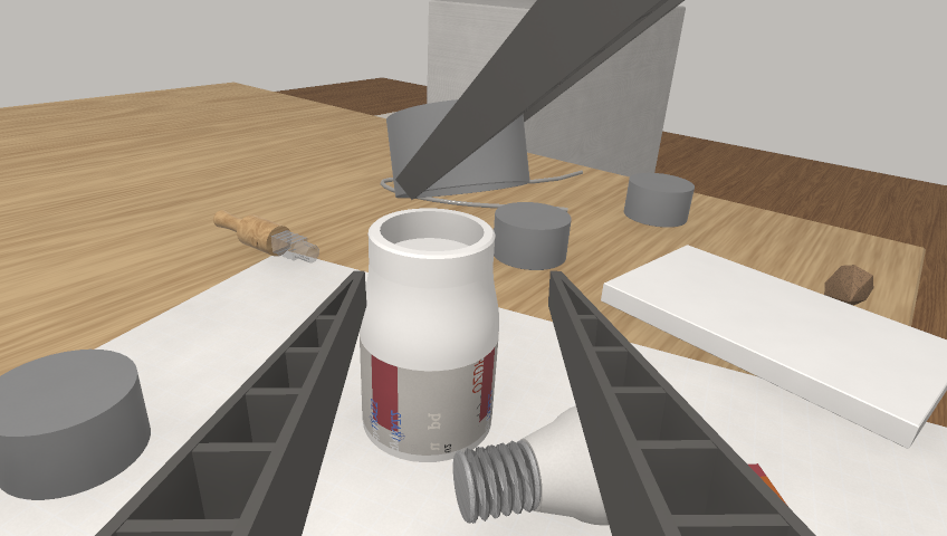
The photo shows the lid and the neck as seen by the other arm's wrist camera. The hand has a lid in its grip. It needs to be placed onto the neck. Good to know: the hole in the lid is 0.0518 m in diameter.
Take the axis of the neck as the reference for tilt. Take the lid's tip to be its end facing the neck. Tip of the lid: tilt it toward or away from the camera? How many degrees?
Away, 22.3°

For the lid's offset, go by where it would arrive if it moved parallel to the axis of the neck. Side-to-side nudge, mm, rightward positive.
-11.8 mm

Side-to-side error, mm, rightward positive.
11.8 mm

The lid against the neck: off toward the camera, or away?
away

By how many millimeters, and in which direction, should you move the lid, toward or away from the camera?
13.1 mm toward the camera

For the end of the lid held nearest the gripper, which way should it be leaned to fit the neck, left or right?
right

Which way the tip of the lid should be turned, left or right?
It should be turned to the left.
